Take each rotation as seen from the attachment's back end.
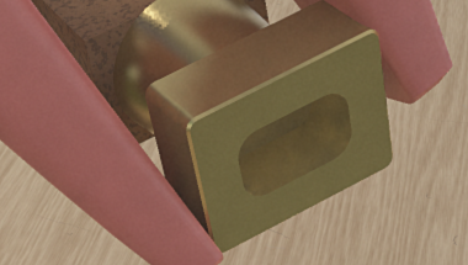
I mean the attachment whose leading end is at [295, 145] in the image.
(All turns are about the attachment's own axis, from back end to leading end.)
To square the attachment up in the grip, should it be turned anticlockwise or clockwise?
clockwise
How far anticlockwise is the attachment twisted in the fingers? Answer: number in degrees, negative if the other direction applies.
17
